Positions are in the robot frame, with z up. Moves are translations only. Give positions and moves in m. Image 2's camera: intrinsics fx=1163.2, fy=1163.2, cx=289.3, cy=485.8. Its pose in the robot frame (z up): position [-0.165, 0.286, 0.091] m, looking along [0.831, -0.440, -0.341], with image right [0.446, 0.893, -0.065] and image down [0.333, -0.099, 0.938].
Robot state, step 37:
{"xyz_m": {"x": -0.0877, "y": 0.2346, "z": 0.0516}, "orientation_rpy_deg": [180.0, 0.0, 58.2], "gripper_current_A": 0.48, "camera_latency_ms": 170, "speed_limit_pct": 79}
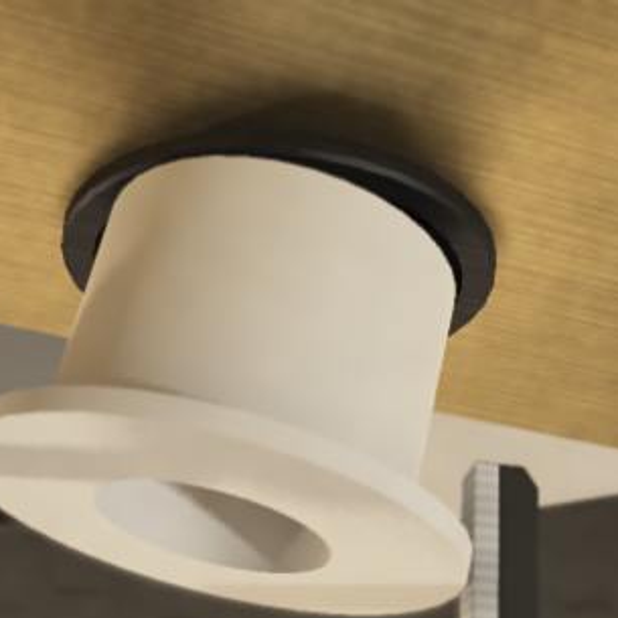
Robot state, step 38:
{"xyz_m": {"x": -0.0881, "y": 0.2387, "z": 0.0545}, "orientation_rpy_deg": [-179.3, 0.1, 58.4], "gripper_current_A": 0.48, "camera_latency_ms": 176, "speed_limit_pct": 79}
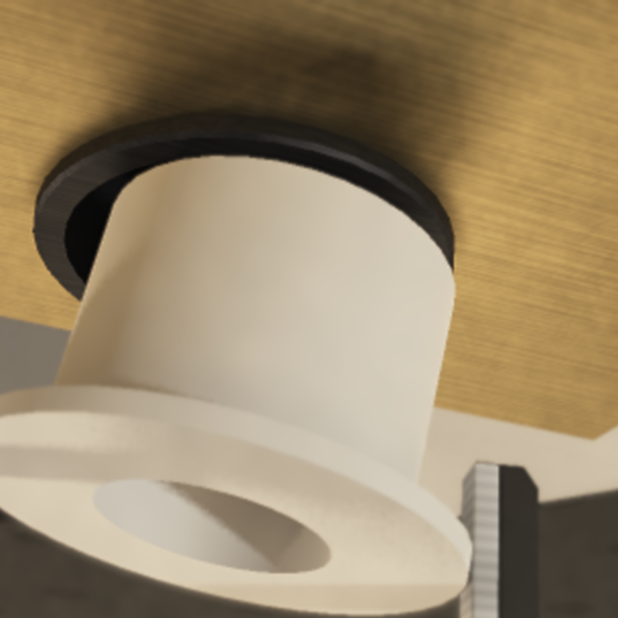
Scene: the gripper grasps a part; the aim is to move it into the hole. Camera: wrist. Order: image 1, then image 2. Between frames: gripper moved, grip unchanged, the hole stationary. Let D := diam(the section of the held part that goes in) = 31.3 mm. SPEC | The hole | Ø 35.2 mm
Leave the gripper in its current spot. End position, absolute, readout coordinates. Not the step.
{"x": -0.0881, "y": 0.2387, "z": 0.0545}
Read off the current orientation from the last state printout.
[-179.3, 0.1, 58.4]
